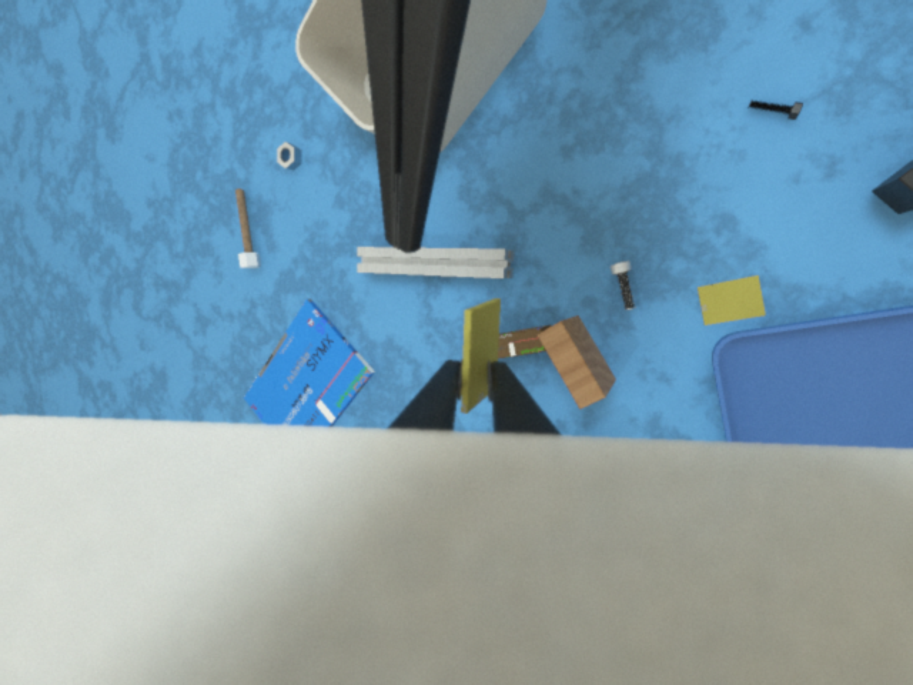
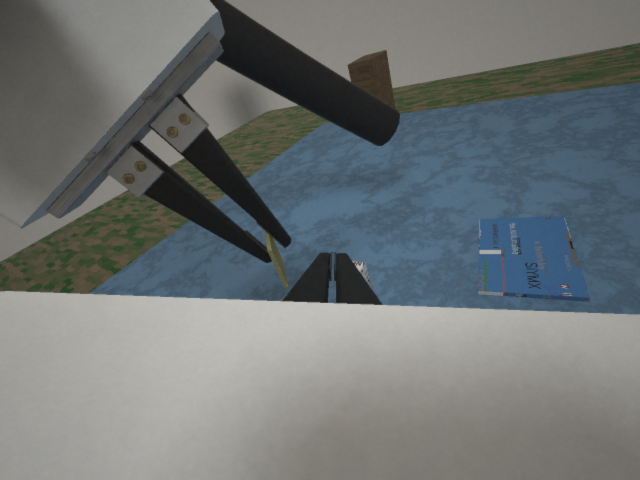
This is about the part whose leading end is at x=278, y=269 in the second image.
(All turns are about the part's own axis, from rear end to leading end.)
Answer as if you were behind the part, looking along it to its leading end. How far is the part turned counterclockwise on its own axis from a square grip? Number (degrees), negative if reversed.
23
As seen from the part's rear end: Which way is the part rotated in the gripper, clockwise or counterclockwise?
counterclockwise
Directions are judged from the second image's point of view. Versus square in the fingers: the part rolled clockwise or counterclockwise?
clockwise
